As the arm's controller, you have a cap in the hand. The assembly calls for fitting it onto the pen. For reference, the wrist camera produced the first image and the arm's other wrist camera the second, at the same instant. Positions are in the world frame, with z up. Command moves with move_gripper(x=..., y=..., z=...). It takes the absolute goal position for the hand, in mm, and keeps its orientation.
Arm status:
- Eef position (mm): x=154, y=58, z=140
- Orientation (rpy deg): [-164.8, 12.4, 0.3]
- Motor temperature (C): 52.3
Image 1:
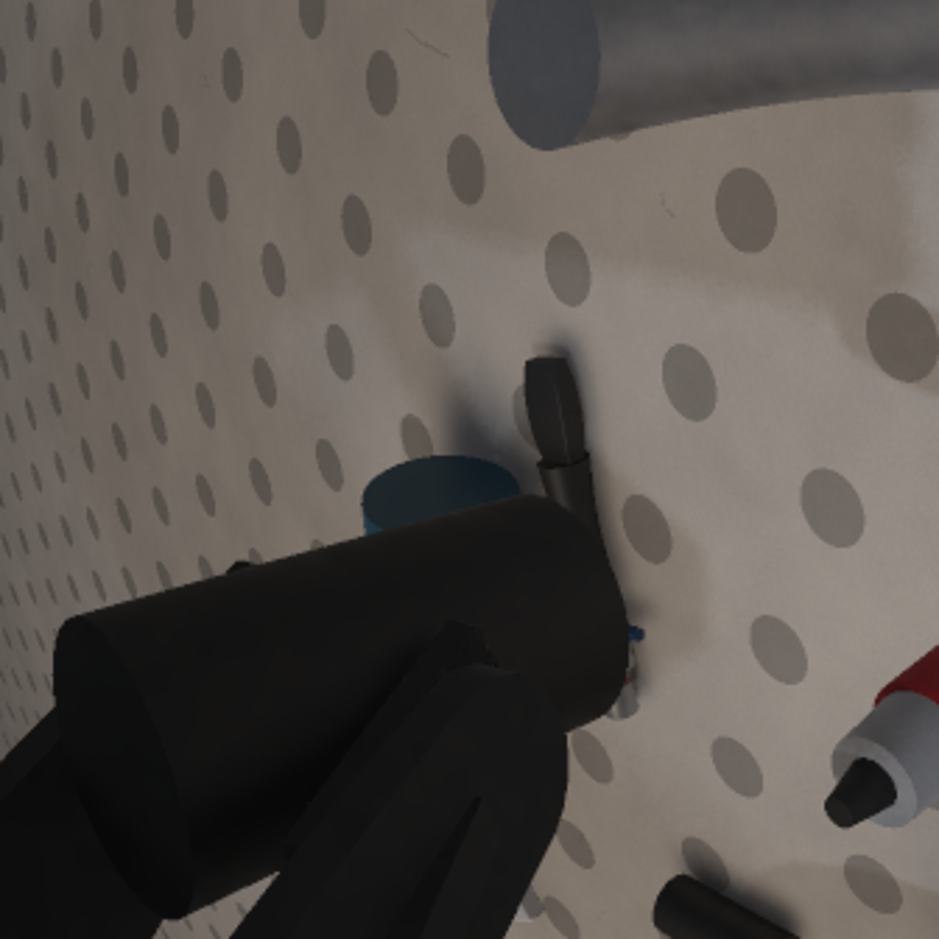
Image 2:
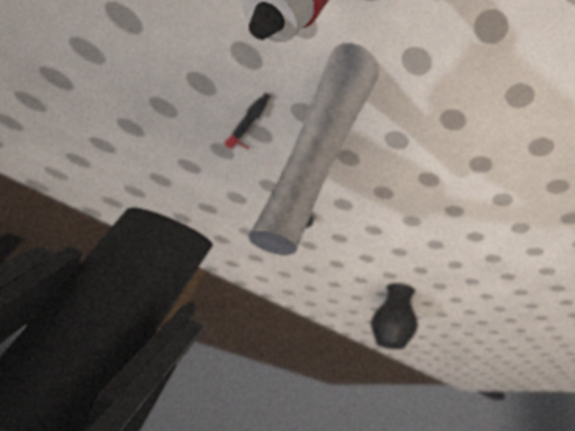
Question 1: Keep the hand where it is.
move_gripper(x=154, y=58, z=140)

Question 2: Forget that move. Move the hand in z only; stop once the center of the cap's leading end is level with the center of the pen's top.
move_gripper(x=154, y=58, z=113)
